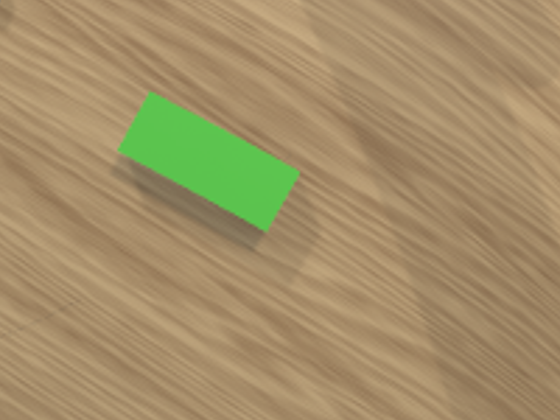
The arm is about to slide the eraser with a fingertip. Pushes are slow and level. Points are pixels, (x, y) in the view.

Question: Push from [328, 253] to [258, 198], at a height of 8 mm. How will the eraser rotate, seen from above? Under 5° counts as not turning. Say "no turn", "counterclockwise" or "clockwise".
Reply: no turn
